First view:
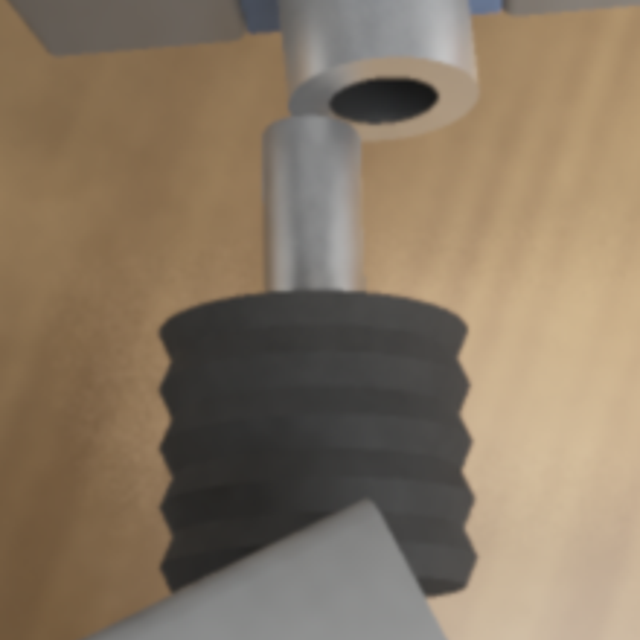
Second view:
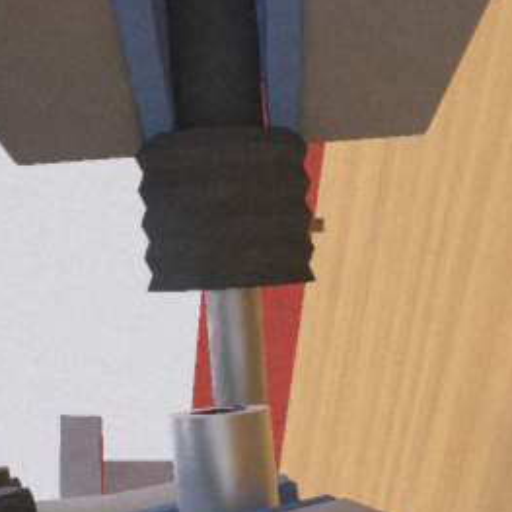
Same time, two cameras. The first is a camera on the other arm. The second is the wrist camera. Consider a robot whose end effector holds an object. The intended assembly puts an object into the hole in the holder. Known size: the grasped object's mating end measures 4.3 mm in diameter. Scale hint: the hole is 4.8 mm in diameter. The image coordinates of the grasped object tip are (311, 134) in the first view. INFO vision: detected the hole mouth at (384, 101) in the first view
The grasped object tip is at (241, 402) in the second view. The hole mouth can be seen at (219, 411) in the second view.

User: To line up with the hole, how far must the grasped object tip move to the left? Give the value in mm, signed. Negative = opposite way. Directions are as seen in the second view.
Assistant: +1.8
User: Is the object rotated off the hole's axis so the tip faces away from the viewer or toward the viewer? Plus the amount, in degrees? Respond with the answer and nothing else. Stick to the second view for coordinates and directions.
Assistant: away, 4°
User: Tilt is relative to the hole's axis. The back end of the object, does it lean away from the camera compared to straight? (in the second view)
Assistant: No
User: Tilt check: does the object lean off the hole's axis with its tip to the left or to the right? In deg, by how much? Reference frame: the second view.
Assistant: left, 1°
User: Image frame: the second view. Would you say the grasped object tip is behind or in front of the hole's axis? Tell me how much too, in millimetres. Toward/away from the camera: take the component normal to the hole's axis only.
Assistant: in front, 3.0 mm
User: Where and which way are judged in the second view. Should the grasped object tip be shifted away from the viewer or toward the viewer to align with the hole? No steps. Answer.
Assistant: away
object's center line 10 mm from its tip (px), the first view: (316, 356)
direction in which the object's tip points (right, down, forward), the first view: [-0.05, -0.98, 0.18]
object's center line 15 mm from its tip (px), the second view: (226, 205)
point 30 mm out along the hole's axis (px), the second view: (179, 24)
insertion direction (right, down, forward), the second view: [0.09, 0.99, 0.15]
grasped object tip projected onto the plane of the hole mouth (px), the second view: (242, 412)
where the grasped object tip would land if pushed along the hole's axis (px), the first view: (309, 117)
